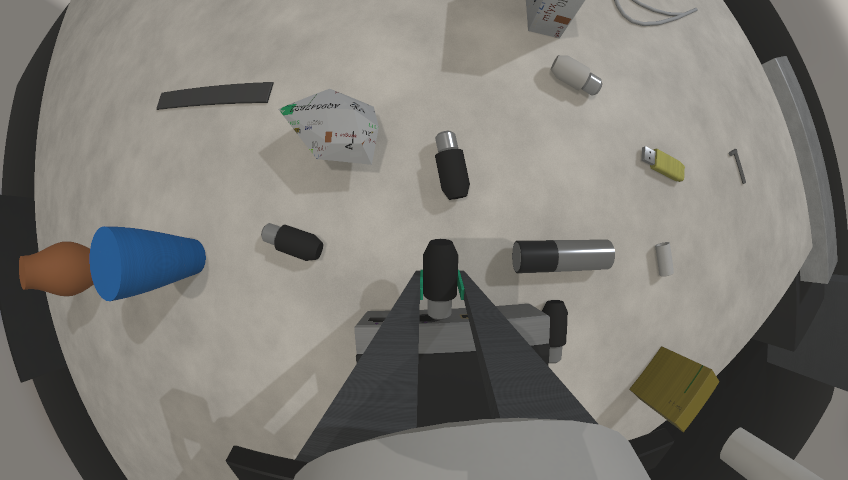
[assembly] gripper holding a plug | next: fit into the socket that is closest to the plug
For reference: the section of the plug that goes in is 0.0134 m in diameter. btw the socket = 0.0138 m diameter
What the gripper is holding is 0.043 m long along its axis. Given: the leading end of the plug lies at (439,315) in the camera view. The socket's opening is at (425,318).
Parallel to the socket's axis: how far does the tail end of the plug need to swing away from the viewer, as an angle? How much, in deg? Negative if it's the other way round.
16
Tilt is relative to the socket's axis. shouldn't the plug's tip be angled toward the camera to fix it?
yes
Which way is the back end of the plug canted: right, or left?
It's canted right.
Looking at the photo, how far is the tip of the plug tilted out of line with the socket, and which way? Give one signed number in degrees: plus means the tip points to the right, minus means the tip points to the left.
-2°
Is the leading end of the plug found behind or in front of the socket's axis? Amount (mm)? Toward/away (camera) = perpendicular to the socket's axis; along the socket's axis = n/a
Unclear from this view: probably between 5 mm in front and 5 mm behind. I'd look again from closer, or from another side.
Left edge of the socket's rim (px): (413,318)
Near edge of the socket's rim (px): (425,321)
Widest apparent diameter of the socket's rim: 24 px
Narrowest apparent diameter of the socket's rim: 6 px
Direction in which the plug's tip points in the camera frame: [0.00, 0.96, 0.29]
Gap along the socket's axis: 1 mm
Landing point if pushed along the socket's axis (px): (439,318)
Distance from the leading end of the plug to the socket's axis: 8 mm
